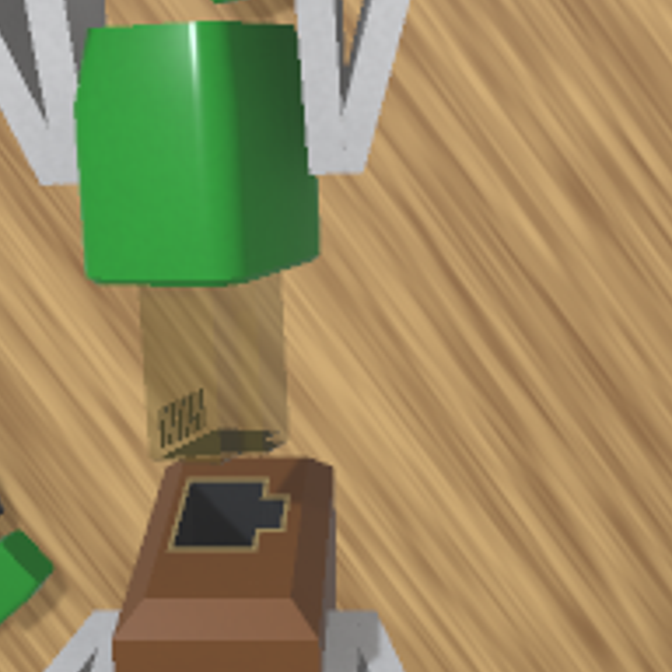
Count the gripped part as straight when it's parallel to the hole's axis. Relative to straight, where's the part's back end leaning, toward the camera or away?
It's leaning away from the camera.
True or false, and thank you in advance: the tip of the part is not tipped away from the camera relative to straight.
True
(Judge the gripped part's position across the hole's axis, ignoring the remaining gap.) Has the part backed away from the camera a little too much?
No
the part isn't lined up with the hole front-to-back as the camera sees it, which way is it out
forward, toward the camera
